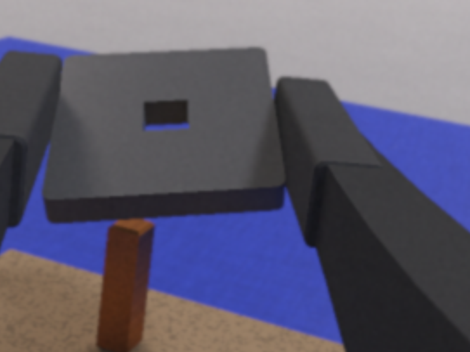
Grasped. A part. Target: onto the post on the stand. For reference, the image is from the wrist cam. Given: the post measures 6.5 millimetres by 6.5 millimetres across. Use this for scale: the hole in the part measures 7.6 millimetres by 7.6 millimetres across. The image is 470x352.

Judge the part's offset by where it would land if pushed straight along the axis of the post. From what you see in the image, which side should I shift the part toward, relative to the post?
The left

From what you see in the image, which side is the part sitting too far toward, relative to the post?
The right

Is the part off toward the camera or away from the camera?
toward the camera

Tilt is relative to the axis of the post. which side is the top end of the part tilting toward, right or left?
left

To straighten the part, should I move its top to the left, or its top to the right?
Top to the right

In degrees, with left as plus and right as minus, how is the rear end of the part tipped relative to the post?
+8°

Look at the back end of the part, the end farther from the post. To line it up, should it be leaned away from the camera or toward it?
Away

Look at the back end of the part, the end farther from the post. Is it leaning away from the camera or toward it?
Toward it

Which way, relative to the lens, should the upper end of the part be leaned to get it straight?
Away from the lens

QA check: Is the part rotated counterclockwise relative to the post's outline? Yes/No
Yes

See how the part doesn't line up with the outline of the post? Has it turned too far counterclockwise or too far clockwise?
counterclockwise

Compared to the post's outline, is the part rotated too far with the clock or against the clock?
against
